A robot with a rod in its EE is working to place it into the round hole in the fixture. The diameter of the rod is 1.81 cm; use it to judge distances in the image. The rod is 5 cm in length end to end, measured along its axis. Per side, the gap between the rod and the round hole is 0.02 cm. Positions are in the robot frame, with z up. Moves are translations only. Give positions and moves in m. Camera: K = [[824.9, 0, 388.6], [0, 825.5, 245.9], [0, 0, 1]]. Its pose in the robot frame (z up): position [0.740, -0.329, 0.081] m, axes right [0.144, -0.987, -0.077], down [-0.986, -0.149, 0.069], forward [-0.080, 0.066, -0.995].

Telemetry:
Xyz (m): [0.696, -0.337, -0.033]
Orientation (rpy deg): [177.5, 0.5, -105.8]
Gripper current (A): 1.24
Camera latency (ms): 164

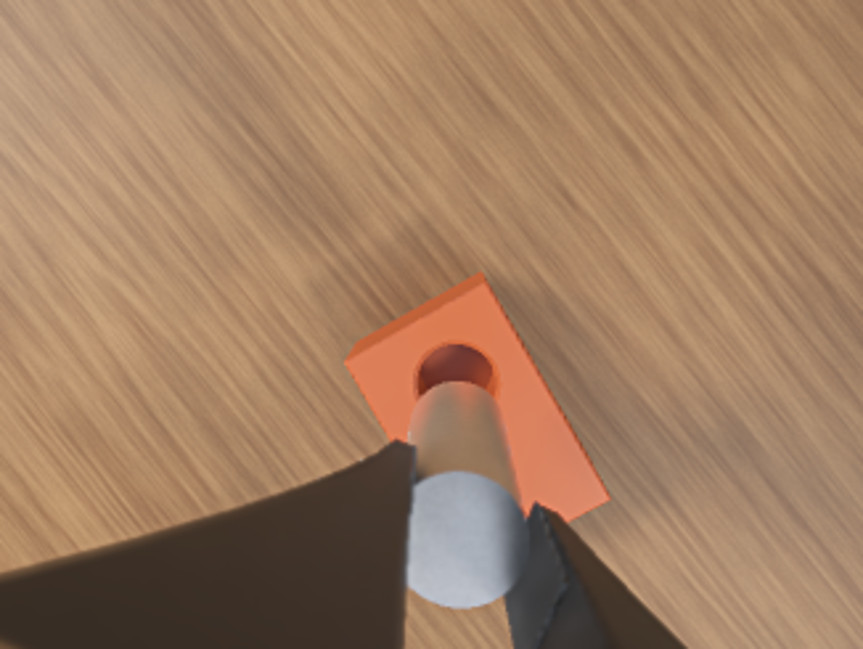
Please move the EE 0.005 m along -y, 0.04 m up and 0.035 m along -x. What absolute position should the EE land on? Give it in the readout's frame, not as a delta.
[0.661, -0.342, 0.007]

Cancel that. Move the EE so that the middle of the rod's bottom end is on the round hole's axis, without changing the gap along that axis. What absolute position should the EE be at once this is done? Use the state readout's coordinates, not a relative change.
[0.696, -0.337, -0.033]
